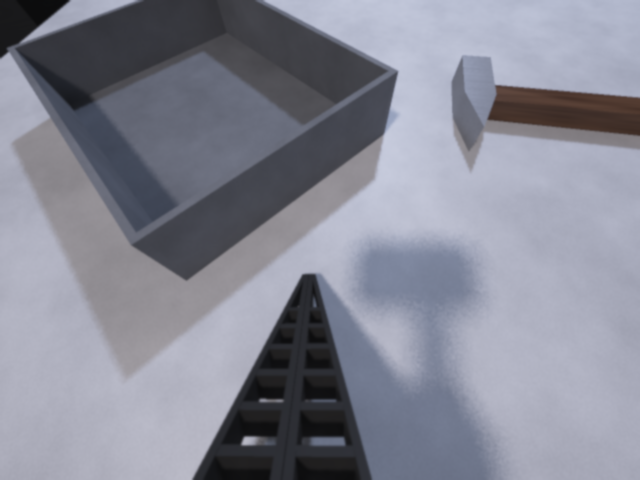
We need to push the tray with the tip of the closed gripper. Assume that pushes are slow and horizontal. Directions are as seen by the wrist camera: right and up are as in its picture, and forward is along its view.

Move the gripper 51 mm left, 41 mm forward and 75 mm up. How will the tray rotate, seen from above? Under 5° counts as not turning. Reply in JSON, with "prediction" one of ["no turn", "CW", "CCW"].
{"prediction": "no turn"}
